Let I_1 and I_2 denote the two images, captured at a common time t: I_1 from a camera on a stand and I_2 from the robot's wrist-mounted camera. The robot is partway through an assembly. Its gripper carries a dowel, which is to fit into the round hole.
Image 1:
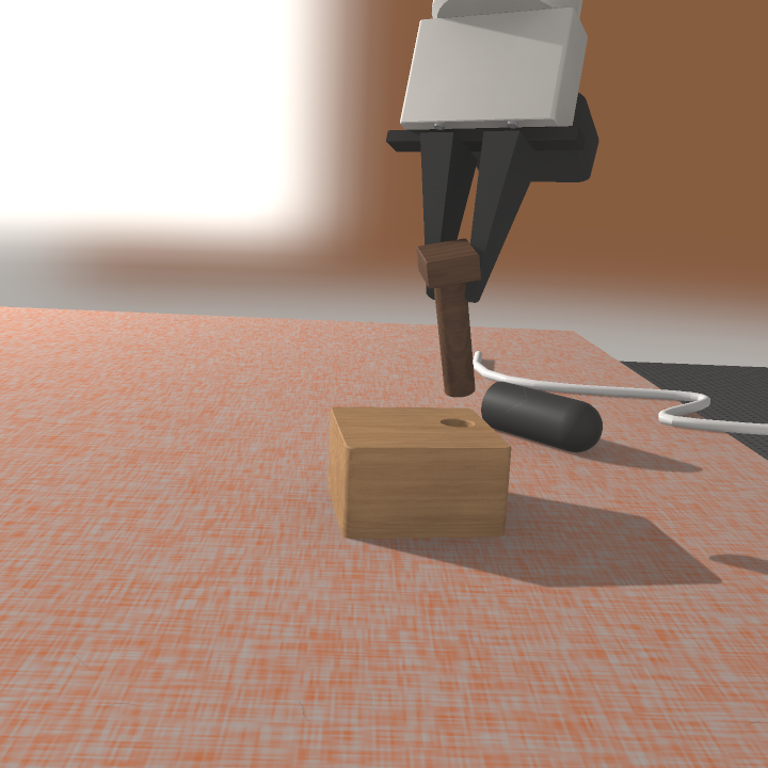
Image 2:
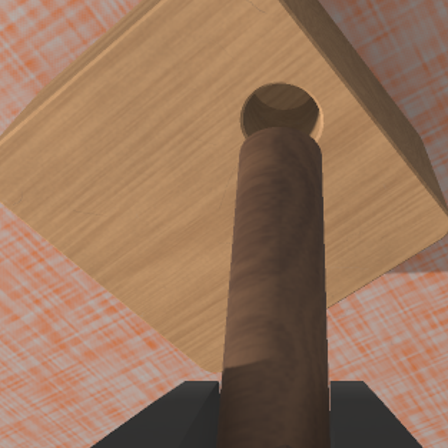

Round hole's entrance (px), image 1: (457, 422)
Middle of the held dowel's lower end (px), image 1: (459, 389)
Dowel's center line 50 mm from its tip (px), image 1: (450, 287)
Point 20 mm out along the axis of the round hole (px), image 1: (460, 379)
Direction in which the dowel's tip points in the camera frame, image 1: [0.12, 0.88, 0.46]
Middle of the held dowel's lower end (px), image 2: (280, 157)
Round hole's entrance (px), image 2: (281, 121)
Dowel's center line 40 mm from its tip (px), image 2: (275, 373)
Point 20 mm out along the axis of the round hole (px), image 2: (279, 170)
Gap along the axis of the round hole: 15 mm
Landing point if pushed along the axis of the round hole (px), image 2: (282, 121)
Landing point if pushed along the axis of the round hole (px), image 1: (457, 422)

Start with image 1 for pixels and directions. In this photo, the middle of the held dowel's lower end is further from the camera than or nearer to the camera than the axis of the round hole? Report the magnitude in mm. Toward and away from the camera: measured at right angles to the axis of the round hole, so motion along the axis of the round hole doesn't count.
0 mm

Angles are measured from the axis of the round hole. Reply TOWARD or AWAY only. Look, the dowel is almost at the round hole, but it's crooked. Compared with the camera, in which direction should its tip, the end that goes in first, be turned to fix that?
TOWARD

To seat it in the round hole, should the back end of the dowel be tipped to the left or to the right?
right

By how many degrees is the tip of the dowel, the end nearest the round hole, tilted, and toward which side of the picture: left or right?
8° to the right
